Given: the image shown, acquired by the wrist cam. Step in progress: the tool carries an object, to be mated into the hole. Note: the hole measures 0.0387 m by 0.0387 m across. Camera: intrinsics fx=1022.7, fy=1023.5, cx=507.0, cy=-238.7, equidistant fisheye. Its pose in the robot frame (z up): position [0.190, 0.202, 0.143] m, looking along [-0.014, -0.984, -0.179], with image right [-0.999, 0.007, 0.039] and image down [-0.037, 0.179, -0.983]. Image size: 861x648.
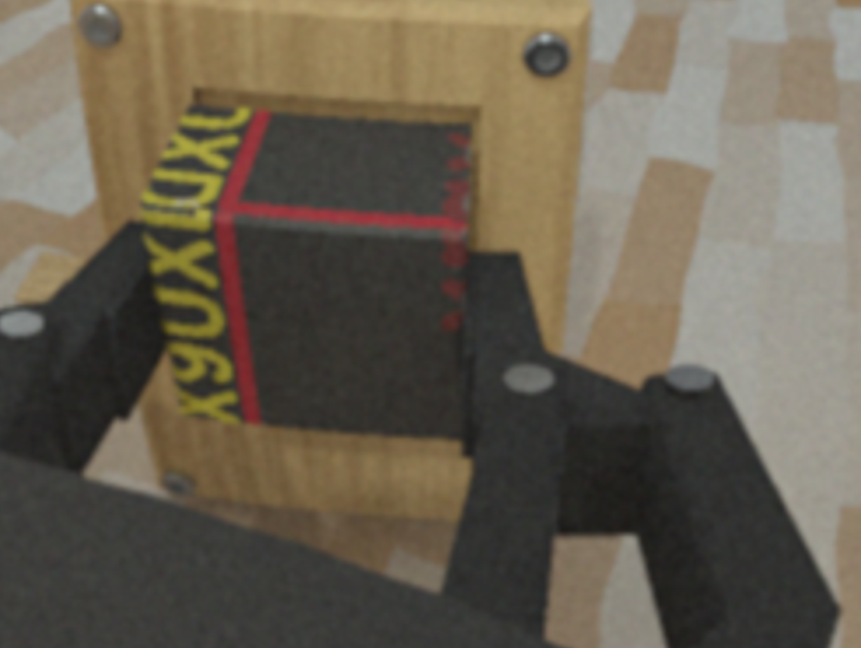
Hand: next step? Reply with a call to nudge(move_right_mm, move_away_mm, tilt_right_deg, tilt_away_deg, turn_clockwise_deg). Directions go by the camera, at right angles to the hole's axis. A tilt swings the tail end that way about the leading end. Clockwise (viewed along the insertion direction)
nudge(0.3, 0.1, -1, -2, 0)

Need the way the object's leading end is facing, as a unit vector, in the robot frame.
[0.00, -1.00, 0.04]

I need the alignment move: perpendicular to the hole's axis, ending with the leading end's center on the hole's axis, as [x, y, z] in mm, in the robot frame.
[-0.3, 0.0, -0.2]

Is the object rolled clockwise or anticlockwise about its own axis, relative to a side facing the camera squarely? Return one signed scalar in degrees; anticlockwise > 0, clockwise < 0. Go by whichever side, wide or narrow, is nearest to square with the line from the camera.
12

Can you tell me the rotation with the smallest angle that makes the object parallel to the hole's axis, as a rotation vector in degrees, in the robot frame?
[2, 0, 0]

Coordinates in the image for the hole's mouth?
[338, 216]

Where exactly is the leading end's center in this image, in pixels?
[334, 223]

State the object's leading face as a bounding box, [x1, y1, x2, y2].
[197, 106, 465, 320]

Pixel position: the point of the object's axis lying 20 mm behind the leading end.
[312, 320]

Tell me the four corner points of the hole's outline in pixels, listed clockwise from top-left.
[191, 86], [482, 105], [474, 325], [216, 305]

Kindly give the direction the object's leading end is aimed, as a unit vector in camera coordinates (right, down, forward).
[-0.01, -0.22, 0.98]

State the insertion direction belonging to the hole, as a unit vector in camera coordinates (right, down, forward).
[-0.01, -0.18, 0.98]

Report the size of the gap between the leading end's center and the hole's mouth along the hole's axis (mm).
1.9 mm

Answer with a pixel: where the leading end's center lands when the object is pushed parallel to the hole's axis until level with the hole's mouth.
[336, 215]
